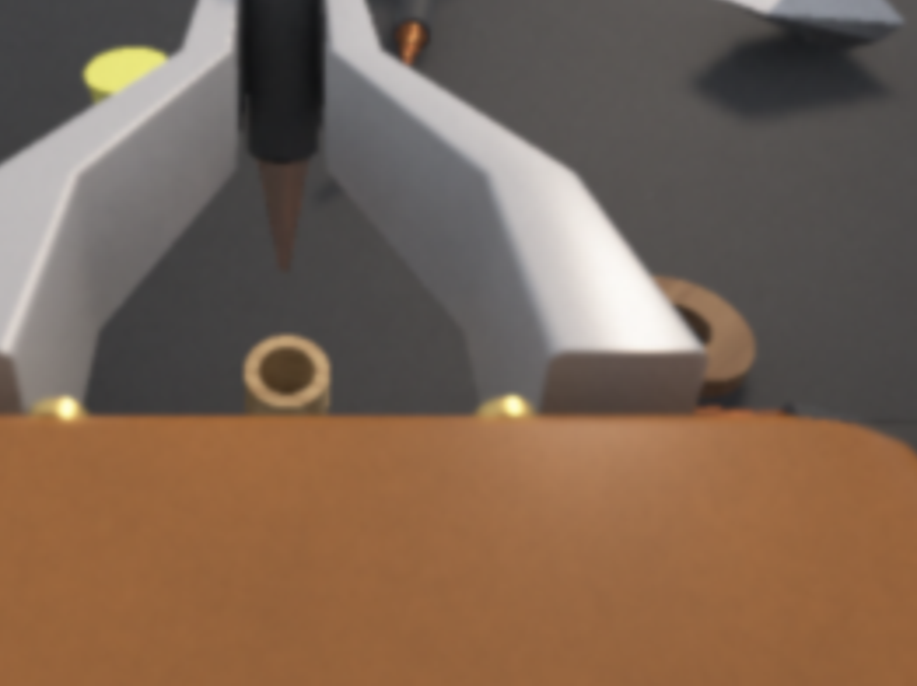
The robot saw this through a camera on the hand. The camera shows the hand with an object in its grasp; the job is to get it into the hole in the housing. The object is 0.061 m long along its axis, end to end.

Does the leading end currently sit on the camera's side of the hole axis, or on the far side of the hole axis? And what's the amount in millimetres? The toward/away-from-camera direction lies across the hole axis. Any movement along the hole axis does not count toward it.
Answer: far side, 14.7 mm

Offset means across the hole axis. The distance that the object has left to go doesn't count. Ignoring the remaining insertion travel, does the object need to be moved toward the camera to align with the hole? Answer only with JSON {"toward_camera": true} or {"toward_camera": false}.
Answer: {"toward_camera": true}

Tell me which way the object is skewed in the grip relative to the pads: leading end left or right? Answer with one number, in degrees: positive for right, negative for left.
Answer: 1

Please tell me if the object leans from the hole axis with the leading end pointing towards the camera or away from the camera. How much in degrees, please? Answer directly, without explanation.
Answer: towards, 21°

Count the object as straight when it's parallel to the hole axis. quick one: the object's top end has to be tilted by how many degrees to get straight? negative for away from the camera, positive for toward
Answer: +21°

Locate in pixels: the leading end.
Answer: (284, 270)

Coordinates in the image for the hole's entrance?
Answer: (287, 370)

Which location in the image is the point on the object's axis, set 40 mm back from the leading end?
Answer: (281, 38)

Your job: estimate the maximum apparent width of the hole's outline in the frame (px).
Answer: 58 px

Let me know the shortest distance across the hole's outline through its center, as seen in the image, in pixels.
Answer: 48 px

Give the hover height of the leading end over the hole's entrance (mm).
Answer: 6.9 mm

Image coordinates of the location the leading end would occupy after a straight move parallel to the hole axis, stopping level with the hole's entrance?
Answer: (284, 299)
